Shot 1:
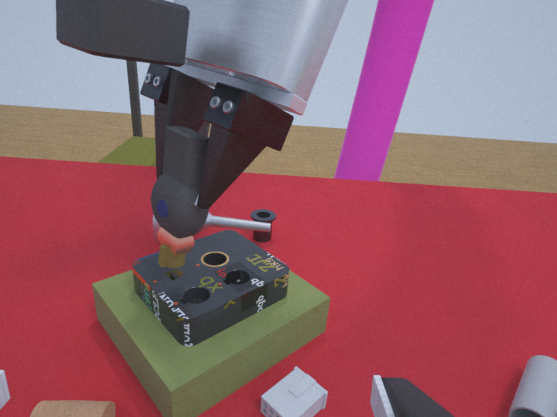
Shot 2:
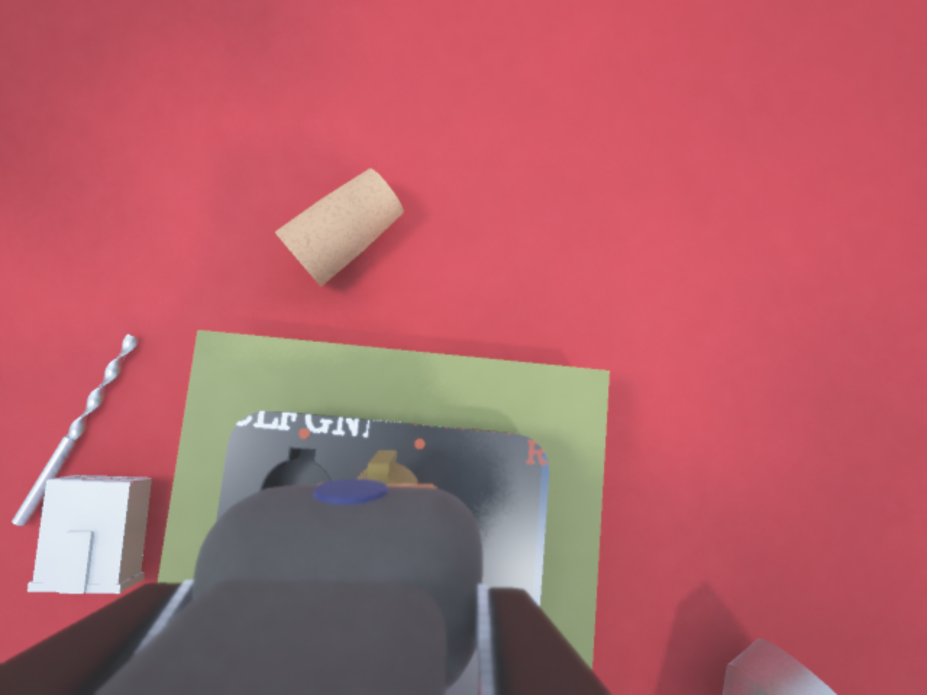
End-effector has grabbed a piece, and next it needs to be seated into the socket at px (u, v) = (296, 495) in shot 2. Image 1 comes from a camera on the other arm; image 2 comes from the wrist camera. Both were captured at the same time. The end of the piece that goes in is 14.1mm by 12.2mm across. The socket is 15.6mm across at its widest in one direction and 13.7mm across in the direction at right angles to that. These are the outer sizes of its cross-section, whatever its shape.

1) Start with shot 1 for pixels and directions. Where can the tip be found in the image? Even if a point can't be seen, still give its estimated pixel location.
x=173, y=262
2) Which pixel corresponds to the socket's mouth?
x=196, y=294
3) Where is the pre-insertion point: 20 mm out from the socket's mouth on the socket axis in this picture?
x=195, y=262
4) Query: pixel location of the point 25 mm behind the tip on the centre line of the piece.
x=177, y=220
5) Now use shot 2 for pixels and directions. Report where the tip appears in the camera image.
x=387, y=495
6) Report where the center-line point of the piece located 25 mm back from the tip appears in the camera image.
x=362, y=548
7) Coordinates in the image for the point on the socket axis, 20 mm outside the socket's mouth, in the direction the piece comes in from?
x=265, y=513
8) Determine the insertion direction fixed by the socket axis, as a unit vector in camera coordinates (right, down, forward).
[-0.06, 0.13, 0.99]
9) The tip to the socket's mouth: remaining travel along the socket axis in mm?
11.4 mm
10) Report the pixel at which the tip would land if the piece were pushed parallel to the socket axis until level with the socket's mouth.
x=391, y=487
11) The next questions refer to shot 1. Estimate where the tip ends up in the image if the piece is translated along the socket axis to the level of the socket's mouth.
x=174, y=280
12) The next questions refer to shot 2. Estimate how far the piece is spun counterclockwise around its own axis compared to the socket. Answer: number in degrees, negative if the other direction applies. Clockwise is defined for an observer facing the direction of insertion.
+4.5
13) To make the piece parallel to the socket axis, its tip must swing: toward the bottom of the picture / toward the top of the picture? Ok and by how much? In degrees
7.6° down
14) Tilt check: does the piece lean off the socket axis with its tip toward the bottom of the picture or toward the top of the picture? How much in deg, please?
7.6° up
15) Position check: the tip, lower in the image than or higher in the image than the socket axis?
Higher
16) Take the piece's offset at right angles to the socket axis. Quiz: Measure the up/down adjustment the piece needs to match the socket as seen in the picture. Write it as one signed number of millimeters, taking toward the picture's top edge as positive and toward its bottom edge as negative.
-1.3 mm
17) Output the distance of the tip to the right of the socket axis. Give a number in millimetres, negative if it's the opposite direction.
+18.3
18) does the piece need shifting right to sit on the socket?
no
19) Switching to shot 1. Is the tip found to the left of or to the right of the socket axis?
Left
